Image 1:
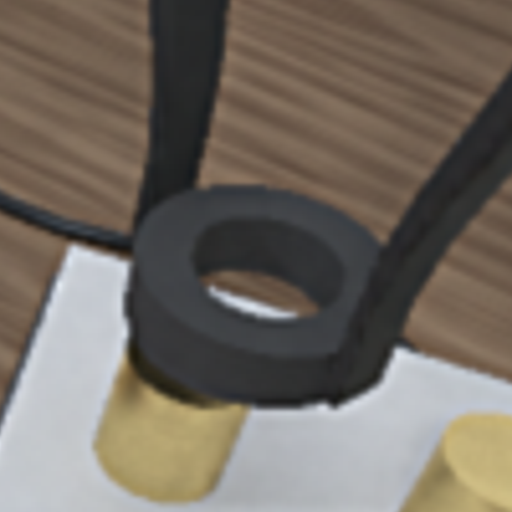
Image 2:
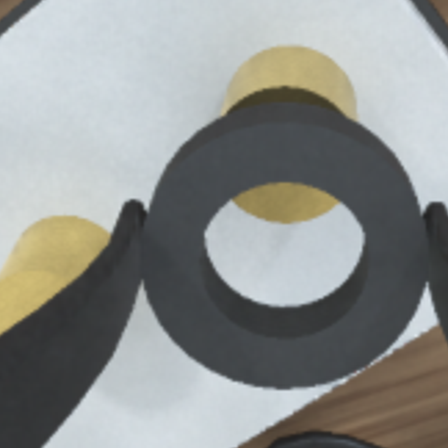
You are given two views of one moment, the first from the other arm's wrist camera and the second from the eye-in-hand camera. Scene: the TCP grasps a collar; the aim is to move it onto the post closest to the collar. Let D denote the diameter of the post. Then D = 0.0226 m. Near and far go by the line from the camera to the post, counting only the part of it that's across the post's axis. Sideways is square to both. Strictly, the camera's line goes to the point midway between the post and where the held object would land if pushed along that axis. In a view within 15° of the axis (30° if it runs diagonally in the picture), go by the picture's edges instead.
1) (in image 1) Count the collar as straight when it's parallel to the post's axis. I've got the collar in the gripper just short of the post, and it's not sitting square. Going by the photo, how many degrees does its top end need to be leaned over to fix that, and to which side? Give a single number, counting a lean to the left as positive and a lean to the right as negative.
-4°
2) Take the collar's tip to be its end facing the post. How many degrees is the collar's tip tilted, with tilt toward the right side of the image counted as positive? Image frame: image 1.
4°
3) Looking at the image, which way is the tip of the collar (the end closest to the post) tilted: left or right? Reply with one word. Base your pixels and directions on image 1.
right
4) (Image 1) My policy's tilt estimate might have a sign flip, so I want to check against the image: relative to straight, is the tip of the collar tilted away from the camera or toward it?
The tip is tilted away from the camera.
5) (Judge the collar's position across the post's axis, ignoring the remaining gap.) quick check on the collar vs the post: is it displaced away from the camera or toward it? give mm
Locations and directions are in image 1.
away from the camera, 9.3 mm
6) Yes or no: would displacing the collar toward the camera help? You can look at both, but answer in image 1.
Yes
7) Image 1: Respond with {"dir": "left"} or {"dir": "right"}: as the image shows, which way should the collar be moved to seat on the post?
{"dir": "left"}
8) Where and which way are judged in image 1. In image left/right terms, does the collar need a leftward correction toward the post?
Yes
